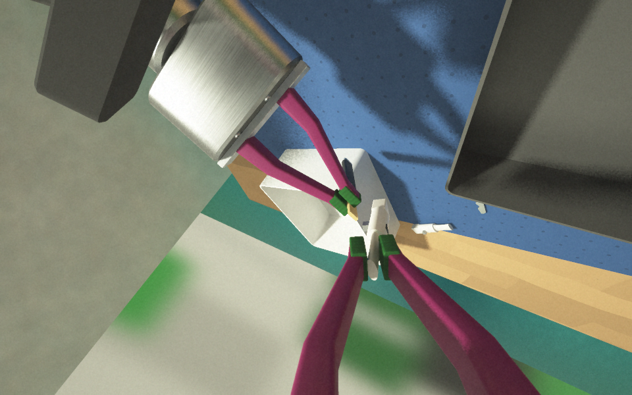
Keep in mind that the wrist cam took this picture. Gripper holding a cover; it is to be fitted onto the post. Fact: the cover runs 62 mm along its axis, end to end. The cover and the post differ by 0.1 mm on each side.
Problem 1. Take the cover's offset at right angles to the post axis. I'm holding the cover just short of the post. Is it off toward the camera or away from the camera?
It's off toward the camera.
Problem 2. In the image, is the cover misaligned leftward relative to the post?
No
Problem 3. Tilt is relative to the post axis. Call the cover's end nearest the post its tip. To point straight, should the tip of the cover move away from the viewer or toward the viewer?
away
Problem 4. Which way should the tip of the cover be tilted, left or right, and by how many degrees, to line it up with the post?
Left, 13 degrees
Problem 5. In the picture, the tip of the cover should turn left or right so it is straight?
left
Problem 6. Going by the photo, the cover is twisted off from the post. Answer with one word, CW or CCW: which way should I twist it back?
CCW
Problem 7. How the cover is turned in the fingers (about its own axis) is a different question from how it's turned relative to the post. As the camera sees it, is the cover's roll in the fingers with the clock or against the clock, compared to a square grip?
against the clock
